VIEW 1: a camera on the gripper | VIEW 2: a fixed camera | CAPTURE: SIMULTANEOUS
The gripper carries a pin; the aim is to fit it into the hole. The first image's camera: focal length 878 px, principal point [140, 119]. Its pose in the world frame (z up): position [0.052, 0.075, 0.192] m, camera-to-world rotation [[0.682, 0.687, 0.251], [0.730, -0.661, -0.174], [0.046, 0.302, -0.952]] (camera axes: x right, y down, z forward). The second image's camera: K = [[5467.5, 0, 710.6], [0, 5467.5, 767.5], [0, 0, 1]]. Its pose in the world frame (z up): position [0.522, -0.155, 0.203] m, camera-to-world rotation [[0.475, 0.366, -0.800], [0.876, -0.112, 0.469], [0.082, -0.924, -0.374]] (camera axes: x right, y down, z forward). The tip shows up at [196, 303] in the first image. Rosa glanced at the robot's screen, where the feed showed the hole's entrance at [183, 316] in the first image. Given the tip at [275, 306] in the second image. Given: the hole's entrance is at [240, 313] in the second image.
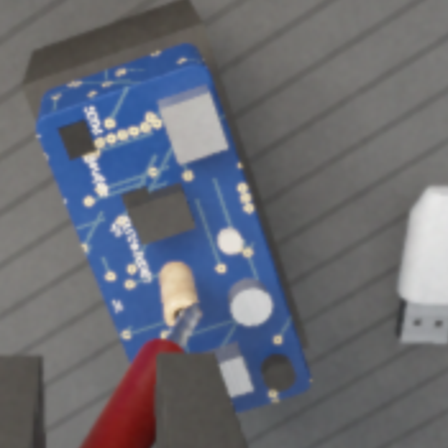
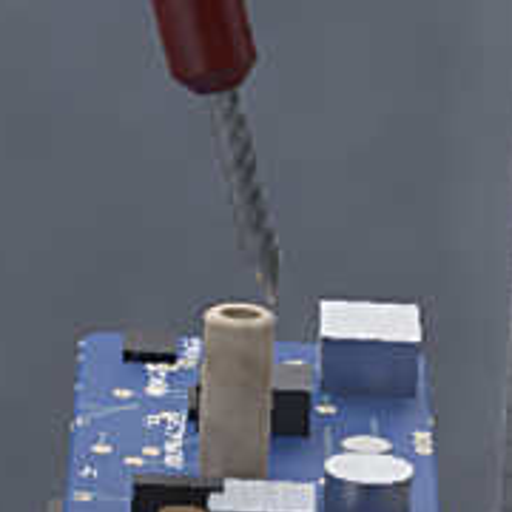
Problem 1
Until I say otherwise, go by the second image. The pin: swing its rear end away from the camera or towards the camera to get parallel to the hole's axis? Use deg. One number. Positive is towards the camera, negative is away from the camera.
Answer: +10

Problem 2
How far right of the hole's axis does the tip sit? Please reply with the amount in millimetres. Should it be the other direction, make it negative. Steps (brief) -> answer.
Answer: Tip at [275, 306], hole at [240, 313]
Gap along the axis ≈ 0.2 mm
Pushed straight in, it lands at [275, 309]
Its miss has a component of 34.2 px right
Scale that way ≈ 11.8 px/mm
Offset = 34.2 / 11.8 = 2.9 mm
=> +2.9

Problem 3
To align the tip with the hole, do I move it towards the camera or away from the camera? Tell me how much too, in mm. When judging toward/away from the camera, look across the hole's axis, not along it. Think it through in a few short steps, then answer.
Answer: The second image: tip at [275, 306], hole at [240, 313]
The first image: tip at [196, 303], hole at [183, 316]
Let g be the gap along the axis, d the offset away from the second image's camera, and s the offset to the right in the second image
s ≈ 2.9 mm
In the second image it looks 0.8 mm out along the axis: 0.95 g + 0.3 d = 0.8
In the first image it looks -1.8 mm out along the axis: 0.51 g - 0.85 d - 0.12 s = -1.8
Solving: g = 0.3 mm, d = 1.9 mm
=> 1.9 mm towards

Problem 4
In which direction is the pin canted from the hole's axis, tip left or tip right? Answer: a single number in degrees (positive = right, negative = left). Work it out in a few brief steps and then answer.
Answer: Tip at [275, 306]
20 mm back along its center line: [217, 77]
If it were straight, that would be at [287, 78]
The difference has a component of 70.7 px left
At about 11.93 px/mm, that's 70.7 / 11.93 = 5.9 mm
Its rear end leans asin(5.9 / 20) = 17° that way, so its tip points right
=> +17
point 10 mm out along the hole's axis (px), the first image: [189, 349]
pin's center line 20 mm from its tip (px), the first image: [165, 360]
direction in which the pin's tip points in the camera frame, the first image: [0.29, -0.22, 0.93]
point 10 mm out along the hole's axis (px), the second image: [246, 200]
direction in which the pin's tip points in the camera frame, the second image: [0.23, 0.95, 0.22]
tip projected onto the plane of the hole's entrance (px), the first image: [196, 302]
